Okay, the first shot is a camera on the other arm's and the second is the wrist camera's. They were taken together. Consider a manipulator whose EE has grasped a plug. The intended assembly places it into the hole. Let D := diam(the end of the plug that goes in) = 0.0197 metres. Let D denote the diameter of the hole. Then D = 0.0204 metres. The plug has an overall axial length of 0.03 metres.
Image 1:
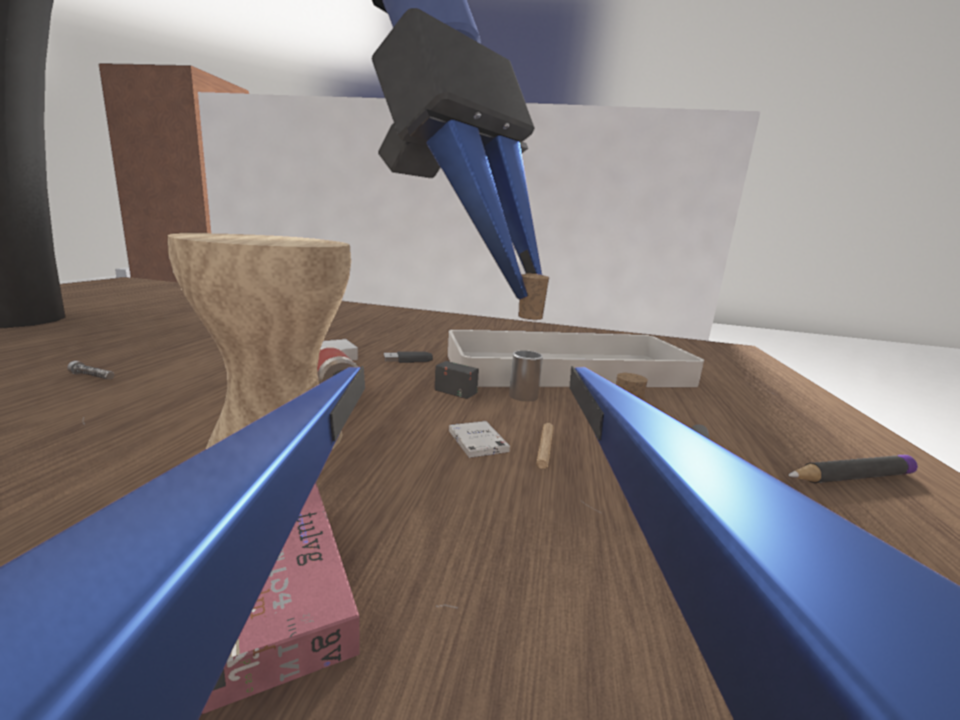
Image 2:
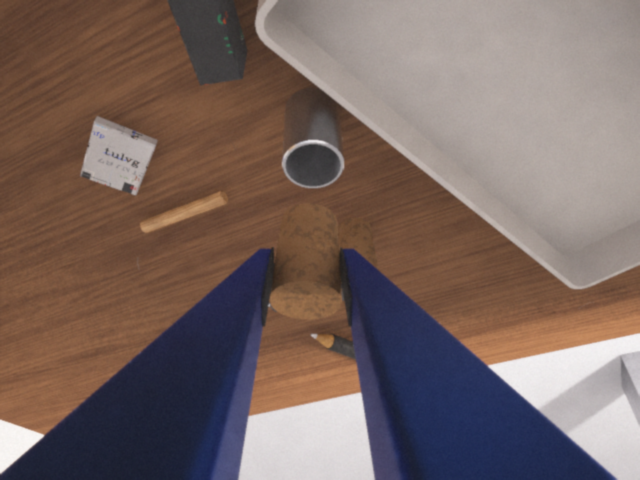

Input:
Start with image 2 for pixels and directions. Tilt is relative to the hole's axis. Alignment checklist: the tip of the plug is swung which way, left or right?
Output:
right
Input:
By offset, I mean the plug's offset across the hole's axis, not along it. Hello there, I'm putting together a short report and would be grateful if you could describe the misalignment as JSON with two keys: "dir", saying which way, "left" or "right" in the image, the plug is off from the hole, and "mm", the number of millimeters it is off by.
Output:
{"dir": "left", "mm": 1.4}
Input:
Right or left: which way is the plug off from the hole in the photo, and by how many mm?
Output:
Left, 1.4 mm
